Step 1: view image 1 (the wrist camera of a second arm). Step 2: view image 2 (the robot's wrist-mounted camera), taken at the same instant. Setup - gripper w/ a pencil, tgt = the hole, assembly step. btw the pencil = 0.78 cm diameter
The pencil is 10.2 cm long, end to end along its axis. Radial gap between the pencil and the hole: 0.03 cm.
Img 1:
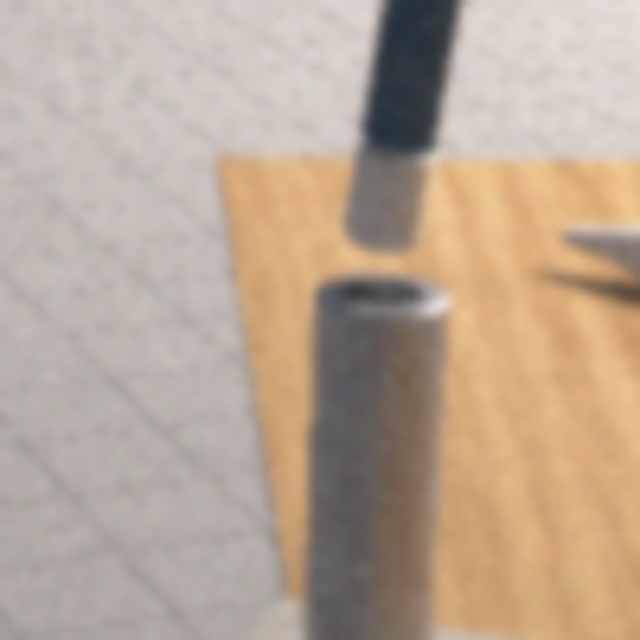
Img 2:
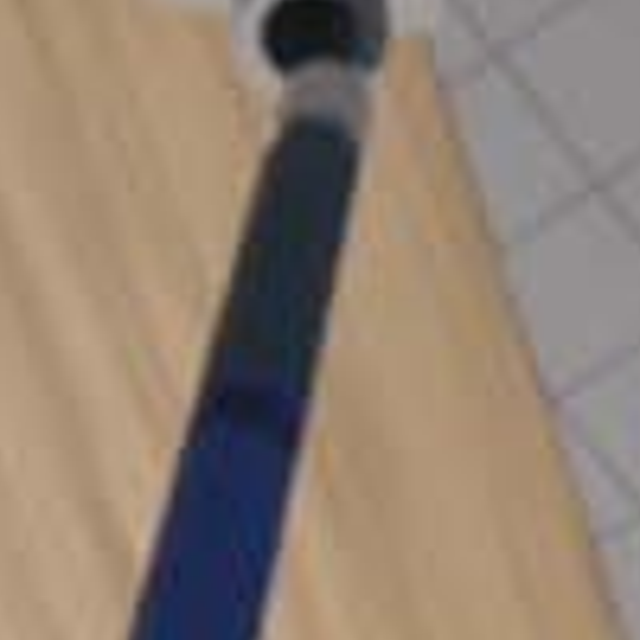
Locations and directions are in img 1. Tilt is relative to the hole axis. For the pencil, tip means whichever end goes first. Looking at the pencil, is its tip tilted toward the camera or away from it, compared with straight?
toward
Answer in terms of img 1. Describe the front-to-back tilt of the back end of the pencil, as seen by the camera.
Leaning away from the camera
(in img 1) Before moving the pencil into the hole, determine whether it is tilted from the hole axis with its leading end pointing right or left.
left
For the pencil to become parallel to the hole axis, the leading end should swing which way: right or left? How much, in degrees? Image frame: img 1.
right, 8°
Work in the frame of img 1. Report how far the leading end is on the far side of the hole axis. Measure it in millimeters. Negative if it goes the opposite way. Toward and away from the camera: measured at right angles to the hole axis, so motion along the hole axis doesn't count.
4.4
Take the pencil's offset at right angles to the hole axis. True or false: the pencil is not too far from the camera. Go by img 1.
False
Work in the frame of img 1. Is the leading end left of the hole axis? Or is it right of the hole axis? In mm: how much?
left, 0.4 mm
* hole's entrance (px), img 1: (381, 292)
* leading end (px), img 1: (378, 246)
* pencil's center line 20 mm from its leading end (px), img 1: (414, 41)
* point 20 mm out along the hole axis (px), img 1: (389, 85)
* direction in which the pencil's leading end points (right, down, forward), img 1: [-0.18, 0.92, 0.36]
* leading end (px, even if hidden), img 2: (327, 99)
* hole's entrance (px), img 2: (310, 36)
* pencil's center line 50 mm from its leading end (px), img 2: (241, 446)
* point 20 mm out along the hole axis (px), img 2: (311, 135)
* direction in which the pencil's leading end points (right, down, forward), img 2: [0.13, -0.57, 0.81]
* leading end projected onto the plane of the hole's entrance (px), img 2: (327, 83)
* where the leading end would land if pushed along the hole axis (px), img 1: (377, 277)
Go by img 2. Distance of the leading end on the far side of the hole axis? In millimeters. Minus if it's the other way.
4.2
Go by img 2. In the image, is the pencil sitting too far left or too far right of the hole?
Right
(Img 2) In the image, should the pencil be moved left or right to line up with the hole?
Left
